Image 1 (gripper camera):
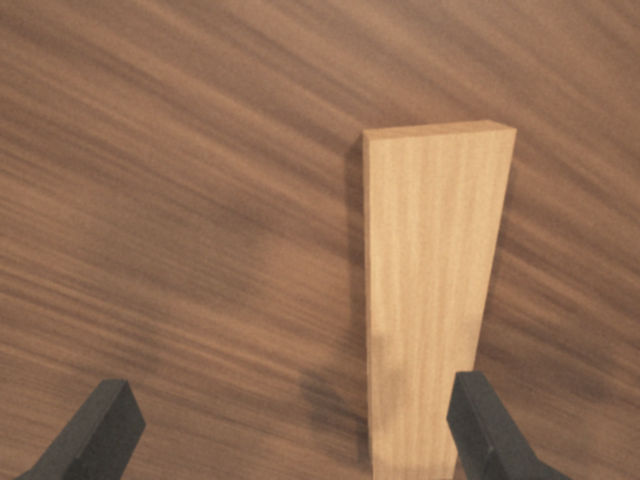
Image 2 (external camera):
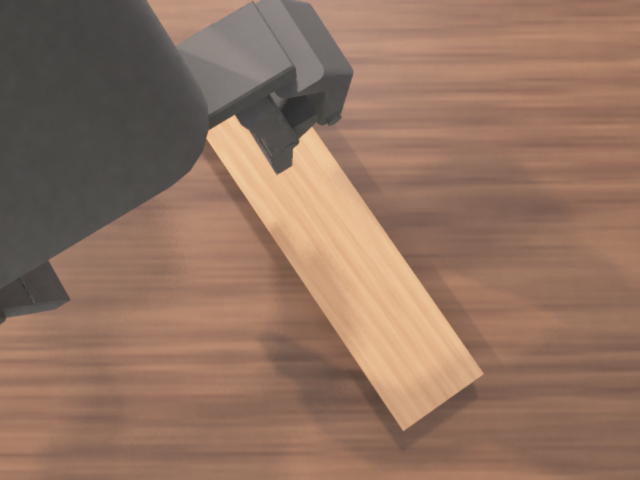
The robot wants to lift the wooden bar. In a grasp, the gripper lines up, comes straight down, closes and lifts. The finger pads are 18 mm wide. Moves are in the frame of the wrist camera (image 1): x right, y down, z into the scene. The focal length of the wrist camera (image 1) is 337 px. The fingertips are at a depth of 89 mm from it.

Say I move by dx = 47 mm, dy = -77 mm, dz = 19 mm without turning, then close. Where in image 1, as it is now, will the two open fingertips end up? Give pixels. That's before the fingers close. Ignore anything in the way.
(315, 136) and (575, 127)

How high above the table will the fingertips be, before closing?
8 mm

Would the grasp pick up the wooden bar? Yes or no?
Yes

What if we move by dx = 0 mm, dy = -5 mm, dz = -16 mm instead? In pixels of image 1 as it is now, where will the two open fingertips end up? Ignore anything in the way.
(96, 418) and (479, 410)

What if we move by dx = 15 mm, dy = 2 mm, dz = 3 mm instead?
(198, 406) and (502, 399)
